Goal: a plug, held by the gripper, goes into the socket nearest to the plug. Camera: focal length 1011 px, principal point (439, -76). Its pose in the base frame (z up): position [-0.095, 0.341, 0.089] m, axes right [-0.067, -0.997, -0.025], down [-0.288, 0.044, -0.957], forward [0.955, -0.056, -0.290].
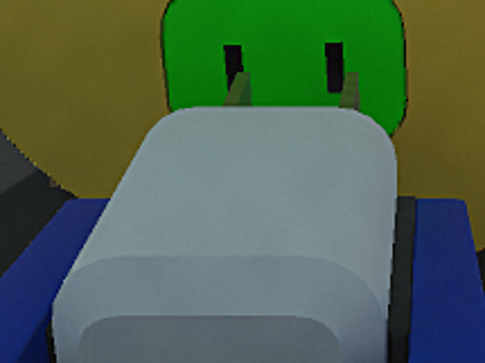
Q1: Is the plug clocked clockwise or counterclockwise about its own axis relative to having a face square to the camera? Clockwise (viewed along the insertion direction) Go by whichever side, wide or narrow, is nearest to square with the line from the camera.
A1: counterclockwise
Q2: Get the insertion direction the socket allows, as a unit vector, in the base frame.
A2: [1.00, -0.07, 0.00]
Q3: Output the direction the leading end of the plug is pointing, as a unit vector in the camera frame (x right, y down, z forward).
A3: [0.00, -0.29, 0.96]
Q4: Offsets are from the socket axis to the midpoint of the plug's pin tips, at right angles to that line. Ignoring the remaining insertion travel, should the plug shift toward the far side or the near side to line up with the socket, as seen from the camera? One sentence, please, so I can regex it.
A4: It should shift toward the far side.
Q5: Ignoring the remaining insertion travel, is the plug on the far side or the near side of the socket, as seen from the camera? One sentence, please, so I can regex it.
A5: It is on the near side.
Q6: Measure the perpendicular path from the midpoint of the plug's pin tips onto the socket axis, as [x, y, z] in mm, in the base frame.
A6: [0.2, 3.0, -0.5]
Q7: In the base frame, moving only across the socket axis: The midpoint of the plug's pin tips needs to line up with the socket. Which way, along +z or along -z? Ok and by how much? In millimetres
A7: -z, 0.5 mm
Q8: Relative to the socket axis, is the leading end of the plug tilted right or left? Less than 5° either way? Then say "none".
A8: none
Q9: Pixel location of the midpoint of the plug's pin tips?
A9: (299, 95)
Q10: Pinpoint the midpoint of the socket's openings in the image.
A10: (284, 69)
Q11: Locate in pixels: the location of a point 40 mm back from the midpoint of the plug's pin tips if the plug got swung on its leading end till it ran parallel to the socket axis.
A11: (233, 320)
